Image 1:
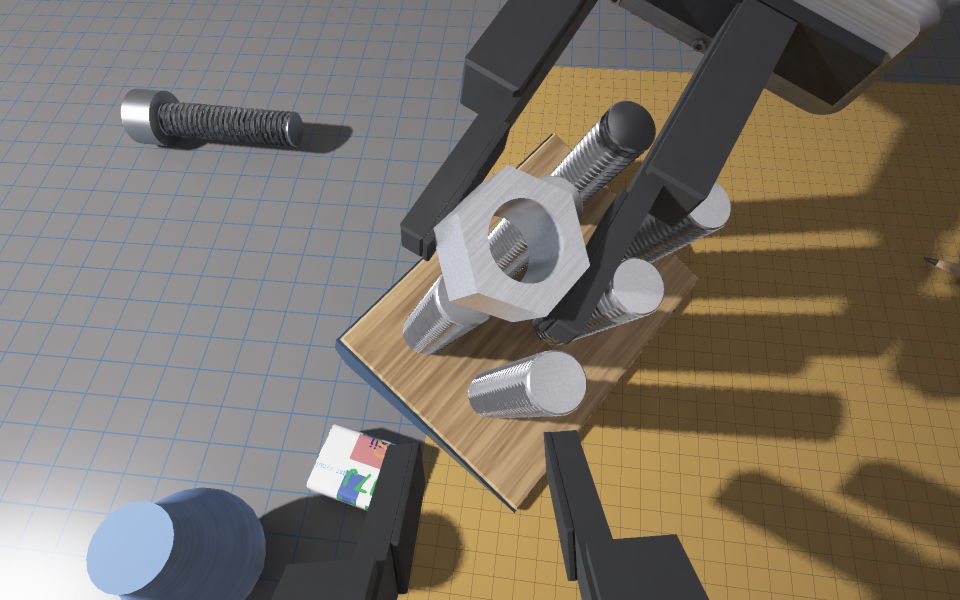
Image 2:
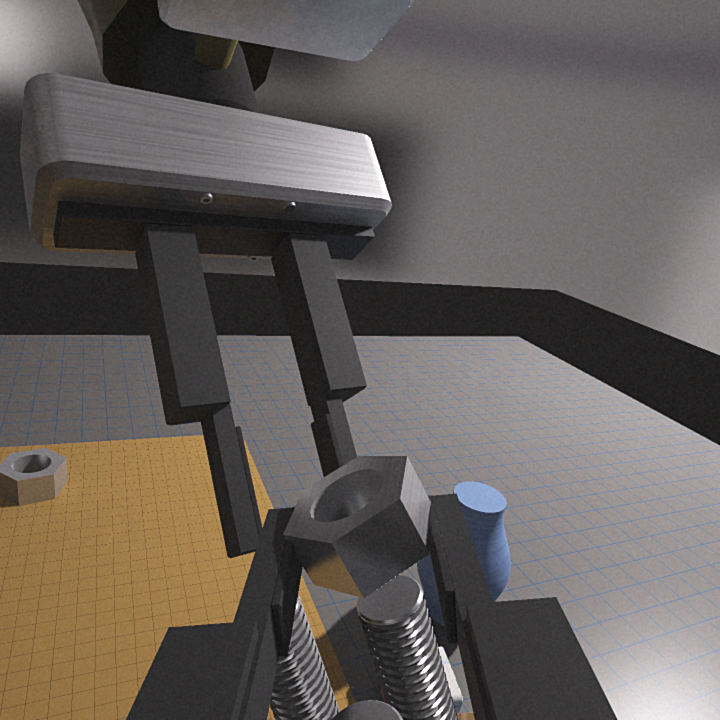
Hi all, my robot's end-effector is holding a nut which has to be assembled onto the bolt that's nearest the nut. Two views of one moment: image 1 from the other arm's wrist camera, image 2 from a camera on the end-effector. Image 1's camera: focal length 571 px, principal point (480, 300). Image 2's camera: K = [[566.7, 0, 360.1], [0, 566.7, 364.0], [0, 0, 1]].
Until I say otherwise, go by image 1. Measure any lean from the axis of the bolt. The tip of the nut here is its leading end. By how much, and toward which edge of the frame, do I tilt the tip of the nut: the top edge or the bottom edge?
4° toward the bottom edge
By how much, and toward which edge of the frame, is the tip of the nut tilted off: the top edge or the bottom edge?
4° toward the top edge
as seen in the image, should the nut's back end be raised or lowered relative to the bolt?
it should be raised.
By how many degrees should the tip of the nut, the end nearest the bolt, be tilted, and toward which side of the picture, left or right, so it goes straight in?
10° to the right
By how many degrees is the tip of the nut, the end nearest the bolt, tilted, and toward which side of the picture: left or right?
10° to the left
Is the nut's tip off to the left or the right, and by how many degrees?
The left, 10°
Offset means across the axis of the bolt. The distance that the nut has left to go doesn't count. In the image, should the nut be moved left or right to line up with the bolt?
Left
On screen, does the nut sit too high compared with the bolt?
Yes
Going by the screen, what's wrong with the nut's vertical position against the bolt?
It's high
